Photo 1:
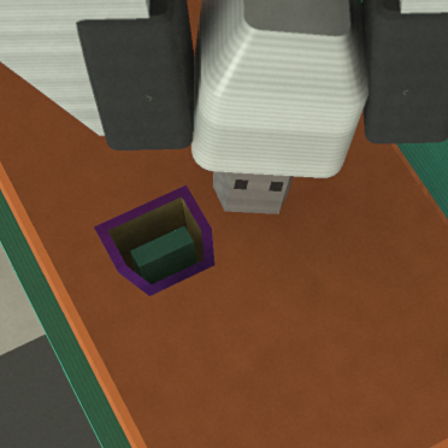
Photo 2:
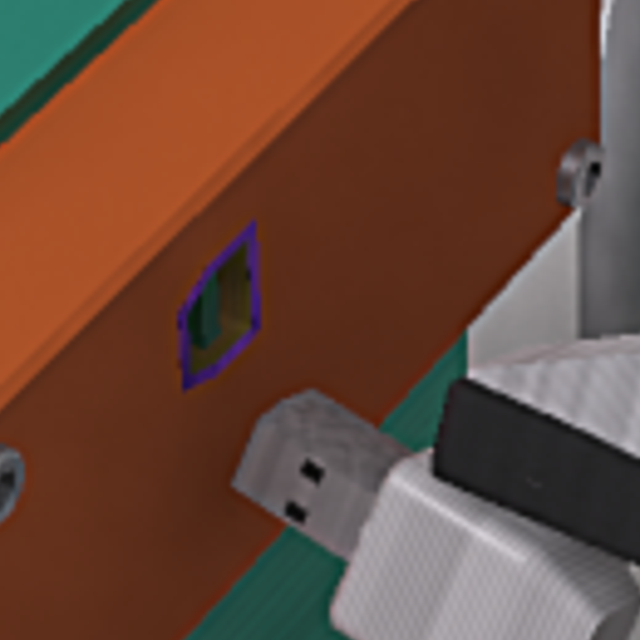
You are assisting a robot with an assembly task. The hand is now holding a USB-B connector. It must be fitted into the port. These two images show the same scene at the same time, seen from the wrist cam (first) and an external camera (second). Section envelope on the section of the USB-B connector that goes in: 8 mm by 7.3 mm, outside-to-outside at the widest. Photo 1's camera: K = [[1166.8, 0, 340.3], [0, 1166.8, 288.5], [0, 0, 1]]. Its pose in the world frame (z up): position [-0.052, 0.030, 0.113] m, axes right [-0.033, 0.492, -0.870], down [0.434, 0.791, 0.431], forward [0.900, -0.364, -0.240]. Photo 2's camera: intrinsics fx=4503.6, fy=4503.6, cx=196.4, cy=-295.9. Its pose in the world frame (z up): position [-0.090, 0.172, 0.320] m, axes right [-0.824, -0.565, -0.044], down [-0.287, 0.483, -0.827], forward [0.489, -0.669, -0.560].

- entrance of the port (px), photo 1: (161, 242)
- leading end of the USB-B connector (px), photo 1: (250, 183)
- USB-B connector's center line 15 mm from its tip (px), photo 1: (270, 100)
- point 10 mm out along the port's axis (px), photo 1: (150, 194)
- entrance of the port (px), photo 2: (219, 313)
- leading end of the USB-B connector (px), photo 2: (267, 442)
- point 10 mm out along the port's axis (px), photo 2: (333, 361)
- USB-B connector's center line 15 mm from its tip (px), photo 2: (430, 547)
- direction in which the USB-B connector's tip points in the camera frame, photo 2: [-0.78, -0.44, 0.45]
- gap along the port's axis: 3.9 mm
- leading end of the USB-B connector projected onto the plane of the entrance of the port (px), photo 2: (223, 423)
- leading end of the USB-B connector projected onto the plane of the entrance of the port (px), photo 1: (252, 202)
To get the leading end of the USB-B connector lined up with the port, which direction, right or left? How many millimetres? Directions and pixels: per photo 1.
10.2 mm left
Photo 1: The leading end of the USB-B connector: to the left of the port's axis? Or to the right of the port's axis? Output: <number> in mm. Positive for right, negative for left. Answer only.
10.2
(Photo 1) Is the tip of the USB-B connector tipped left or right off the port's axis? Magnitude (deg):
9.2 degrees left
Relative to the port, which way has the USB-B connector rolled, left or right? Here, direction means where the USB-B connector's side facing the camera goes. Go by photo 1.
left
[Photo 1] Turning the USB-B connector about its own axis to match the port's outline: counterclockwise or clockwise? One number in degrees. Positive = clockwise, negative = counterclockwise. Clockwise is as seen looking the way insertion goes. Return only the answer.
-26.7
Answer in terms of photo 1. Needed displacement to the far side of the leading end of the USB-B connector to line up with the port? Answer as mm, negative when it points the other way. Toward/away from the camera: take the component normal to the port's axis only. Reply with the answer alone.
-3.4
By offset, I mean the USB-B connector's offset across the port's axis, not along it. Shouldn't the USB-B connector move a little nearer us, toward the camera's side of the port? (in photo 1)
Yes
